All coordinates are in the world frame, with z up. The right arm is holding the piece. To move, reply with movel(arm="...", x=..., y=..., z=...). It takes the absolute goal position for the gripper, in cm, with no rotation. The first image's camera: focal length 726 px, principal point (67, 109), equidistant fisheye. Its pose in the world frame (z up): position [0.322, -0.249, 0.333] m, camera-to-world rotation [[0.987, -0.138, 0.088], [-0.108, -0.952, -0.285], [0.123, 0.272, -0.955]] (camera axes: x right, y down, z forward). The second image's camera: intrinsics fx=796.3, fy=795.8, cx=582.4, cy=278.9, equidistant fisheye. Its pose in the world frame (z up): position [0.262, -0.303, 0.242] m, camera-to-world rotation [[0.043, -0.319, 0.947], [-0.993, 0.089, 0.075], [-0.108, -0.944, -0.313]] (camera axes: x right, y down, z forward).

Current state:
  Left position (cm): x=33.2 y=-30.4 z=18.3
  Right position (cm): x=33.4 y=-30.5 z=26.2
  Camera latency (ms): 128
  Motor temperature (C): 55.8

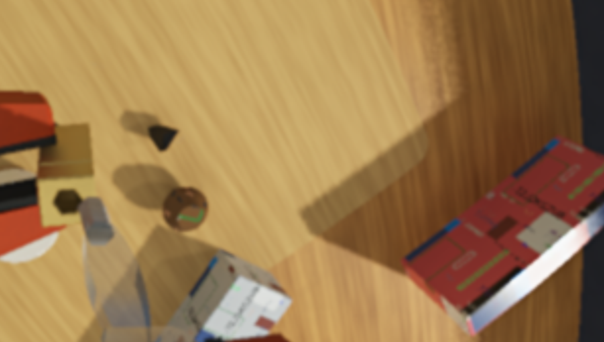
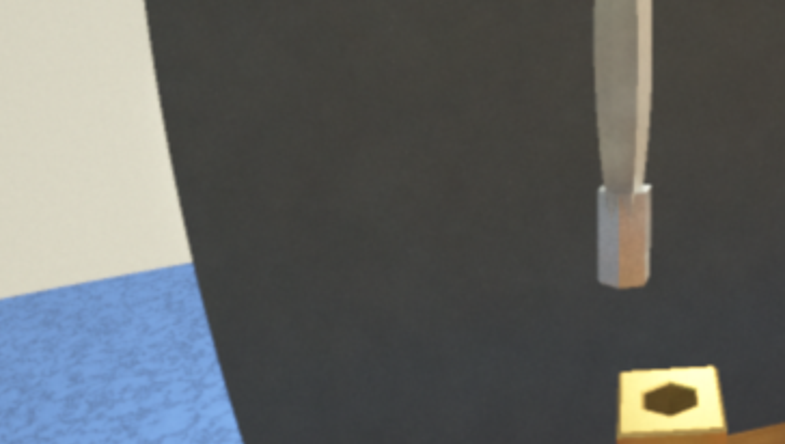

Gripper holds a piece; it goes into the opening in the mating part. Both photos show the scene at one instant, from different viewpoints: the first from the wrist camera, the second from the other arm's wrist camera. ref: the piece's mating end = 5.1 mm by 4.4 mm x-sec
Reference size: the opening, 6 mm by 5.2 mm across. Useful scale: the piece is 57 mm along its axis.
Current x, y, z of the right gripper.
x=33.4 y=-30.5 z=26.2
